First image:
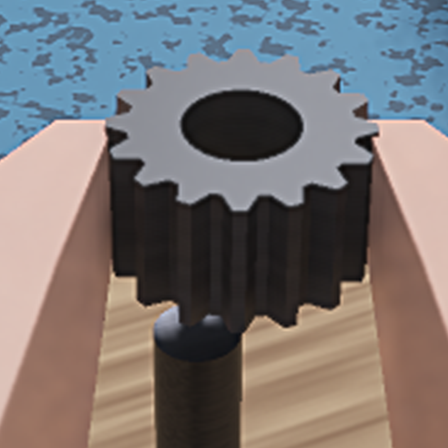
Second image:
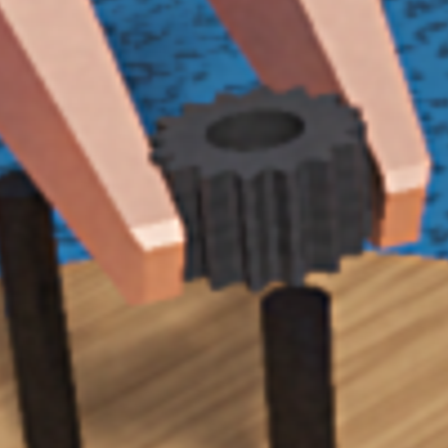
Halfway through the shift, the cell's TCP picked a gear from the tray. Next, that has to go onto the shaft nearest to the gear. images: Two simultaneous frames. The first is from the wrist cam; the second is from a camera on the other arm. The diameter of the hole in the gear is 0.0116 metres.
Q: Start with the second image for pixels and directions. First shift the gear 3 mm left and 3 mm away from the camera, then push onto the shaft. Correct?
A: No. That move goes the wrong way. Move the gear 3 mm right and 3 mm away from the camera. Then push it straight on.
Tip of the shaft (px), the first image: (197, 331)
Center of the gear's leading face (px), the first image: (239, 243)
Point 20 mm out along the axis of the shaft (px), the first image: (195, 166)
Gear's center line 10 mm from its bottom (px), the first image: (241, 160)
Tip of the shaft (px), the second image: (295, 300)
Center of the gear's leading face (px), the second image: (263, 241)
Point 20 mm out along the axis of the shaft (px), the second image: (287, 148)
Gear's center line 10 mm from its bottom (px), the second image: (257, 163)
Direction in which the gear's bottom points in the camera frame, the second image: [0.13, 0.79, 0.60]
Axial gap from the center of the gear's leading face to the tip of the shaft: 10 mm
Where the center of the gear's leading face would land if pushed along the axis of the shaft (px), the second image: (267, 313)
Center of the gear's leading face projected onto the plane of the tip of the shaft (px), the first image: (239, 320)
